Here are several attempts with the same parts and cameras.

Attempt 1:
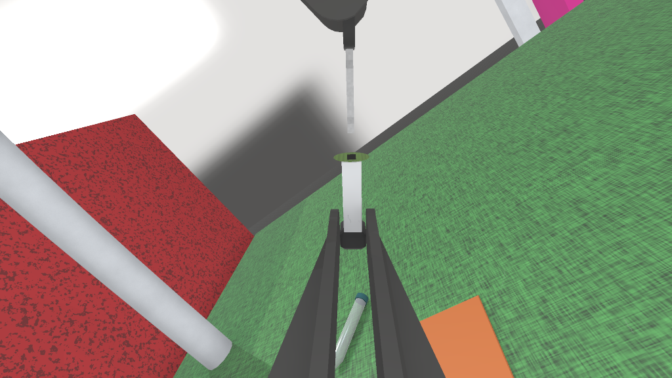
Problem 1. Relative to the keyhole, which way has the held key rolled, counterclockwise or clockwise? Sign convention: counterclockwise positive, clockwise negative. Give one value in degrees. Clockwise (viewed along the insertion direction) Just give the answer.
0

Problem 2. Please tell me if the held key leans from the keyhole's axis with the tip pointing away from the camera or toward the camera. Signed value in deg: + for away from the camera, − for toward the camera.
0
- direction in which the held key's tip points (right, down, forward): [0.04, 0.93, 0.36]

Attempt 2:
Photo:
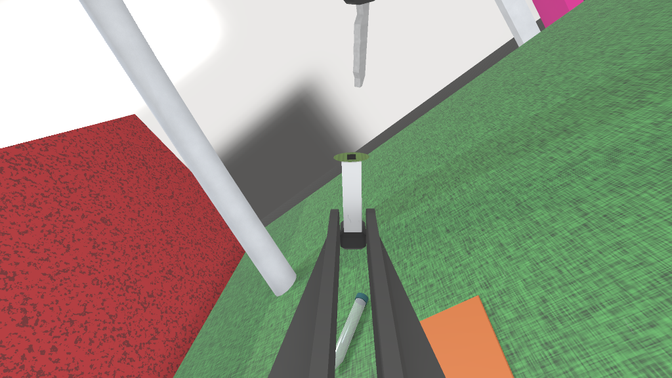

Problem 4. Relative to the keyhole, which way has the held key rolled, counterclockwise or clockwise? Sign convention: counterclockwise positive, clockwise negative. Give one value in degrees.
-25

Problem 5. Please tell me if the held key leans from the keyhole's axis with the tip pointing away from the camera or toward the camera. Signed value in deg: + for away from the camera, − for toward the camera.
15
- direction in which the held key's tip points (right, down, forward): [-0.01, 0.80, 0.60]

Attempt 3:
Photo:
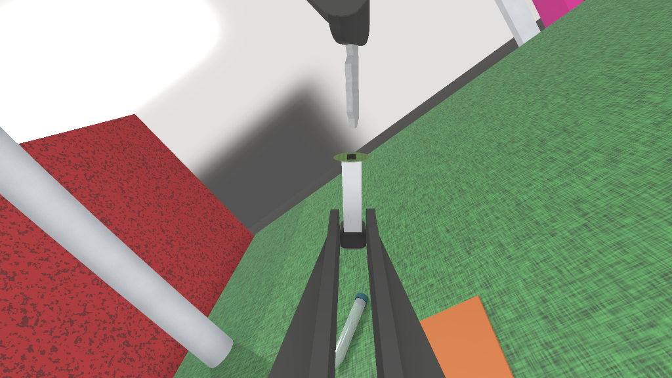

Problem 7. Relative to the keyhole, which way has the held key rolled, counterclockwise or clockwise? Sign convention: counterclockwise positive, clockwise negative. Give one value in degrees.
-23

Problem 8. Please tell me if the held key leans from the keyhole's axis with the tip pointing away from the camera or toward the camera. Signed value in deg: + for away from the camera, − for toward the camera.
-1
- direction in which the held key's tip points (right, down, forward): [0.03, 0.94, 0.34]

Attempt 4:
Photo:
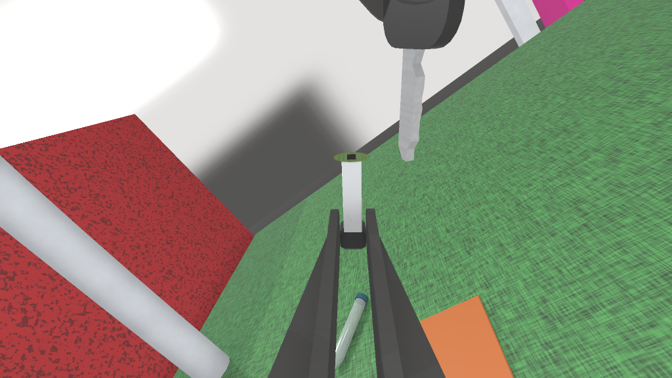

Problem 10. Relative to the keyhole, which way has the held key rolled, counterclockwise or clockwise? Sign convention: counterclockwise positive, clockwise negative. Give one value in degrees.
21

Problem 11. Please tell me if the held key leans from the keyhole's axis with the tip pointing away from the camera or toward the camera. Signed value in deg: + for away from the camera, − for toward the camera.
5
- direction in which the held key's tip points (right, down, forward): [0.04, 0.90, 0.44]

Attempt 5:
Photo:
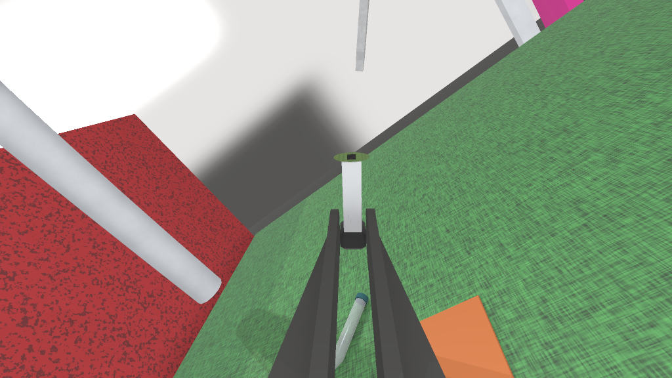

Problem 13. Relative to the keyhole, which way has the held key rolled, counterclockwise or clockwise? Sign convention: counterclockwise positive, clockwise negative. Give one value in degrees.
-6

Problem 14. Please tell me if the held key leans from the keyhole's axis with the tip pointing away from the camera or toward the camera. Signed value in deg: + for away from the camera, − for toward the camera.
9
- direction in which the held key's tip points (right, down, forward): [-0.04, 0.86, 0.51]

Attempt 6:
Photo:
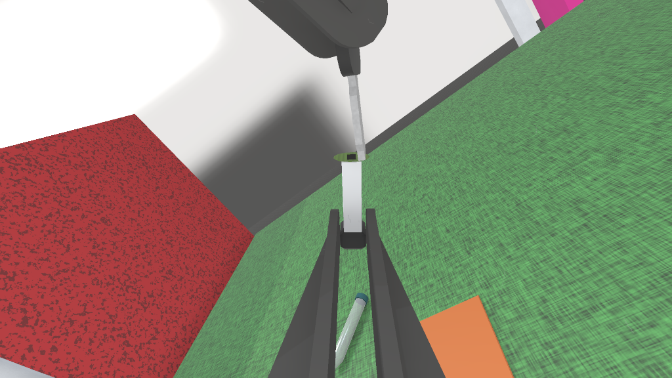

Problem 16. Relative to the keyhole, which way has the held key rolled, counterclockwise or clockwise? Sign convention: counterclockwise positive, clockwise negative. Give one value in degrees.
-8

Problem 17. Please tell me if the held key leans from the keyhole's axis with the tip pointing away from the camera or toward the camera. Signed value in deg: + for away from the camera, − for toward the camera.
-1

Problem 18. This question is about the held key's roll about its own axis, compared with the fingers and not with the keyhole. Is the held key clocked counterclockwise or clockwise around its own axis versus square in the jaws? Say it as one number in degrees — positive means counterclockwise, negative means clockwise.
-29
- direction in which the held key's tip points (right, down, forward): [0.14, 0.93, 0.34]
